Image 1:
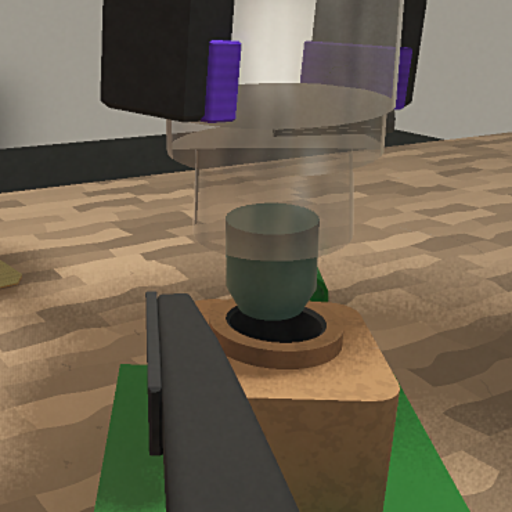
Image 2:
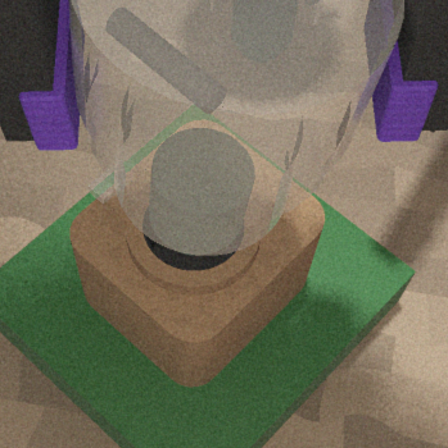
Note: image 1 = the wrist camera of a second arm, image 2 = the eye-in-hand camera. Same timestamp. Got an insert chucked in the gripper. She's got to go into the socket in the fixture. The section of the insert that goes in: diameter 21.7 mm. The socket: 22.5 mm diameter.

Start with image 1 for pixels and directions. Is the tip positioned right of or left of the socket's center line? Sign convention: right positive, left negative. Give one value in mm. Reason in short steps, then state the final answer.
Tip at (270, 305), socket at (275, 320)
Gap along the axis ≈ 3.4 mm
Pushed straight in, it lands at (269, 317)
Its miss has a component of 6.3 px left
Scale that way ≈ 4.12 px/mm
Offset = 6.3 / 4.12 = 1.5 mm
=> -1.5
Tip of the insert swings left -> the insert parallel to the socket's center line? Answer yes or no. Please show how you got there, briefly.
Tip at (270, 305)
50 mm back along its center line: (274, 101)
If it were straight, that would be at (285, 99)
The difference has a component of 10.8 px left
At about 4.56 px/mm, that's 10.8 / 4.56 = 2.4 mm
Its upper end leans asin(2.4 / 50) = 3° that way, so its tip points right
=> yes
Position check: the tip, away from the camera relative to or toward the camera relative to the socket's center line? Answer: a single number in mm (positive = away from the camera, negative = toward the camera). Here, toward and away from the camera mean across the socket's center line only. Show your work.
Image 1: tip at (270, 305), socket at (275, 320)
Image 2: tip at (193, 225), socket at (193, 225)
Let g be the gap along the axis, d the offset away from image 1's camera, and s the offset to the right in image 1
s ≈ -1.5 mm
In image 1 it looks 3.6 mm out along the axis: 0.91 g + 0.41 d = 3.6
In image 2 it looks 0.0 mm out along the axis: 0.51 g - 0.55 d + 0.66 s = 0.0
Solving: g = 3.4 mm, d = 1.3 mm
=> 1.3
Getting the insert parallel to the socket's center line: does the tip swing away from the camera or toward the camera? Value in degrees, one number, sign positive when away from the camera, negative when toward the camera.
-4
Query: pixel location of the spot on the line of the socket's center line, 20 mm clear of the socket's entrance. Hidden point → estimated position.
(281, 243)
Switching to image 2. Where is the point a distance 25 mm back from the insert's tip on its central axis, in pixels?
(204, 164)
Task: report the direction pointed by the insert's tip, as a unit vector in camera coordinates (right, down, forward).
[-0.09, 0.40, 0.91]
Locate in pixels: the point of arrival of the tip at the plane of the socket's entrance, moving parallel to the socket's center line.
(193, 232)
